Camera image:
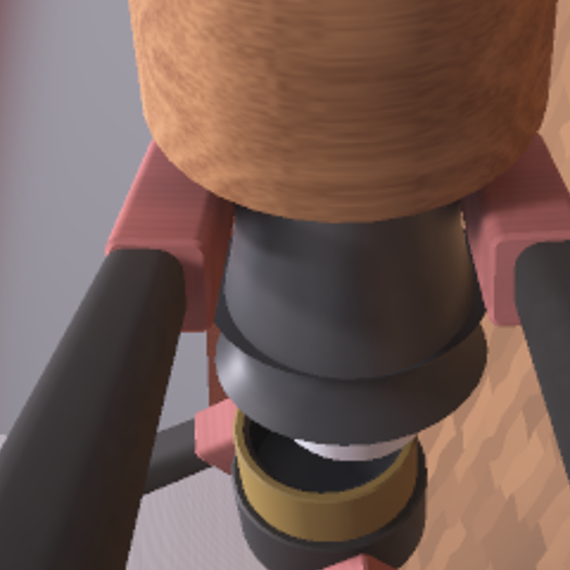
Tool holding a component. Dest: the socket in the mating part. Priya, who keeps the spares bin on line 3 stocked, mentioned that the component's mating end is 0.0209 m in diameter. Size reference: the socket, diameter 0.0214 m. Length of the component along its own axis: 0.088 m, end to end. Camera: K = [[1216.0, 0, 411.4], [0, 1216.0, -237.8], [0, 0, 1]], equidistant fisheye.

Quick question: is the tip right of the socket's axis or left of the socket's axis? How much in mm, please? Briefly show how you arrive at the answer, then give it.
Tip at (353, 401), socket at (324, 425)
Gap along the axis ≈ 11.2 mm
Pushed straight in, it lands at (355, 444)
Its miss has a component of 29.5 px right
Scale that way ≈ 7.15 px/mm
Offset = 29.5 / 7.15 = 4.1 mm
Final answer: 4.1 mm right
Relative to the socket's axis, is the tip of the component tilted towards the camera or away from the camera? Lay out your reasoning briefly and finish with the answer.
If it were straight, the component would be seen about 34° from end-on
It's seen about 36° from end-on
Its tail end leans 36 - 34 = 2° away from the camera, so its tip points towards the camera
Final answer: Towards
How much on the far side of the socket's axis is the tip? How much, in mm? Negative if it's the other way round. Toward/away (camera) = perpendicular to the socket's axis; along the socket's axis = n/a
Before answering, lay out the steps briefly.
Tip at (353, 401), socket at (324, 425)
Gap along the axis ≈ 11.2 mm
Pushed straight in, it lands at (355, 444)
Its miss has a component of 20.8 px towards the camera
Scale that way ≈ 5.73 px/mm
Offset = 20.8 / 5.73 = 3.6 mm
Final answer: -3.6
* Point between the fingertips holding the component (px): (346, 175)
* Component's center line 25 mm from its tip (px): (349, 280)
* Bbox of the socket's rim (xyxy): [249, 366, 400, 487]
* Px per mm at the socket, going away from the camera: 5.7
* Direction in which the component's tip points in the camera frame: [-0.01, 0.92, 0.40]
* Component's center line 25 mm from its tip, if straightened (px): (346, 286)
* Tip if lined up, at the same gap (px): (320, 381)
